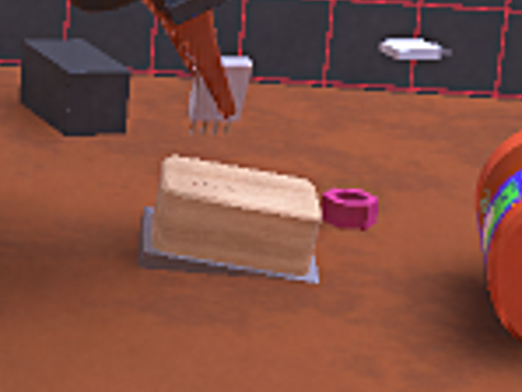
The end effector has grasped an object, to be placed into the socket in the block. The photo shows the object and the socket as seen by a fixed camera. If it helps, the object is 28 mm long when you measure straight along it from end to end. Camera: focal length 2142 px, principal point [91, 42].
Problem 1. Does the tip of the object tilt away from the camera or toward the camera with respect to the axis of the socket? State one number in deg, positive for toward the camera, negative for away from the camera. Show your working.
If it were straight, the object would be seen about 74° from end-on
It's seen about 53° from end-on
Its rear end leans 74 - 53 = 21° toward the camera, so its tip points away from the camera
So: -21
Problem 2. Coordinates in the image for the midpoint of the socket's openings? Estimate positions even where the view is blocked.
[212, 185]
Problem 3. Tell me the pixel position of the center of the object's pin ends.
[208, 134]
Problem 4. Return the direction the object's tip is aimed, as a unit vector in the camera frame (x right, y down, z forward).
[-0.16, 0.80, 0.58]
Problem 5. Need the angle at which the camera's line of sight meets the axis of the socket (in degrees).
73
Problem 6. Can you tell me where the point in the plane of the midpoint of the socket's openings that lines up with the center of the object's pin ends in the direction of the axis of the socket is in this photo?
[198, 184]
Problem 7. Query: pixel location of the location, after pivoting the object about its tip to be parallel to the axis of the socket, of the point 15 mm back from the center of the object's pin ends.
[218, 86]
